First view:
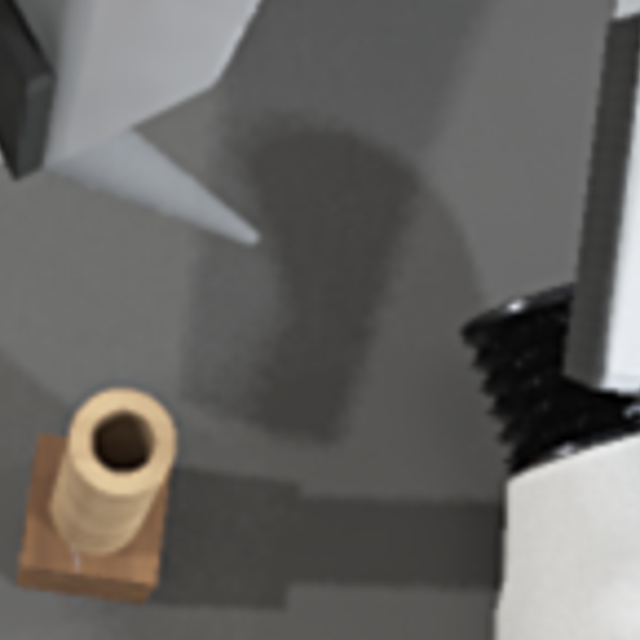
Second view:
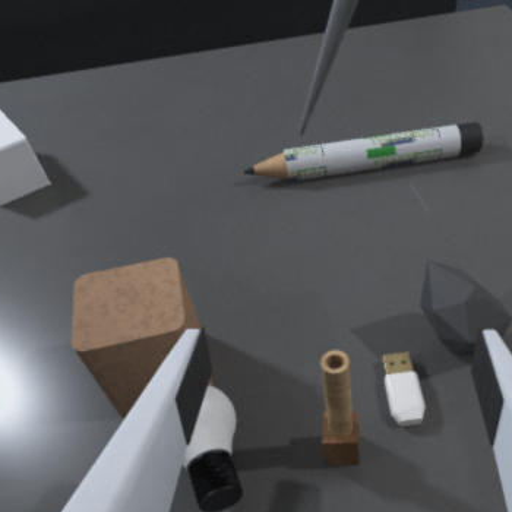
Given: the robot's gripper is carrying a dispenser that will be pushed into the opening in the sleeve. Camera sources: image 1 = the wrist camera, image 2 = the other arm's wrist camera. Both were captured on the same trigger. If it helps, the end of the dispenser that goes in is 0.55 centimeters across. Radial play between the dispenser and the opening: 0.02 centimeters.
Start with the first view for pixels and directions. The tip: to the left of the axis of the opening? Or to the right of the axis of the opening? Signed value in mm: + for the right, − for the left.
3.0
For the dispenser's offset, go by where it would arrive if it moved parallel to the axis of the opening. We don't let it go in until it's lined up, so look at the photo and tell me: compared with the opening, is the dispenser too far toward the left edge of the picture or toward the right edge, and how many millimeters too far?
Toward the right edge, 3.0 mm
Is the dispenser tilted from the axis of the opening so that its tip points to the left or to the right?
Right
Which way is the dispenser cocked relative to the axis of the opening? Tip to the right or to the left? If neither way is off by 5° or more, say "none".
Right
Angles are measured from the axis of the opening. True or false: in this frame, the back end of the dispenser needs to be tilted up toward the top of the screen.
True
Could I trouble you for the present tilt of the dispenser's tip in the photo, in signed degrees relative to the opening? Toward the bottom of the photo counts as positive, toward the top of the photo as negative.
-2°
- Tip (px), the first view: (249, 237)
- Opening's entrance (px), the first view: (122, 441)
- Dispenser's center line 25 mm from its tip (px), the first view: (112, 158)
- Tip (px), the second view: (300, 134)
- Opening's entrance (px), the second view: (334, 361)
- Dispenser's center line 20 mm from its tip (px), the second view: (333, 37)
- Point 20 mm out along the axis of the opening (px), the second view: (331, 321)
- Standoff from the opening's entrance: 81.4 mm
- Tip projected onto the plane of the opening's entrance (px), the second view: (325, 362)
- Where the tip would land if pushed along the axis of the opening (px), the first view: (156, 443)
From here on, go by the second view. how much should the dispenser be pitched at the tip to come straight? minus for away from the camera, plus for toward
-3°
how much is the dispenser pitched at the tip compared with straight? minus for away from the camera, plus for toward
+3°
